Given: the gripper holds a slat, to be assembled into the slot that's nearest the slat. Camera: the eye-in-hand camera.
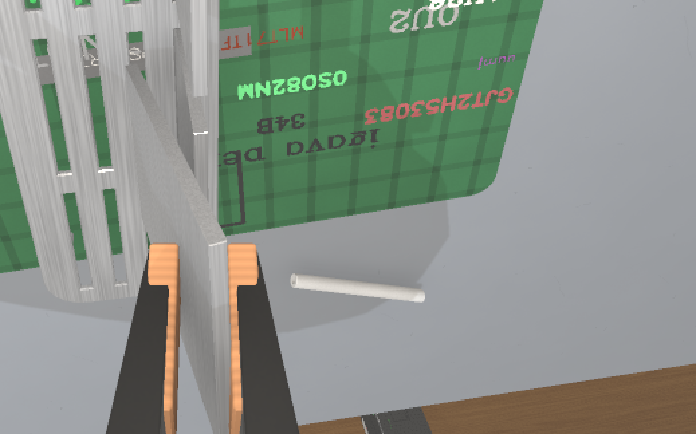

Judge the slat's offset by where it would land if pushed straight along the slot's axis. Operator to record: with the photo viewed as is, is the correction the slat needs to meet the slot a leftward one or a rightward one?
Rightward
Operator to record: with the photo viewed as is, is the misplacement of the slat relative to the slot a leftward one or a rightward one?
Leftward
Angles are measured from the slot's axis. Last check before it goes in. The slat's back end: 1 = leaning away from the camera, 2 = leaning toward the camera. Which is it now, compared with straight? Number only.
2
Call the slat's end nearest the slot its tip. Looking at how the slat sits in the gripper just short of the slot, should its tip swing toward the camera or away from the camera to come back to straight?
Its tip should swing 10° toward the camera.
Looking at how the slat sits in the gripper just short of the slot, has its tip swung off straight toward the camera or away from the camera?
Its tip has swung 10° away from the camera.
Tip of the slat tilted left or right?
Left
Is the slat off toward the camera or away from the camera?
away from the camera
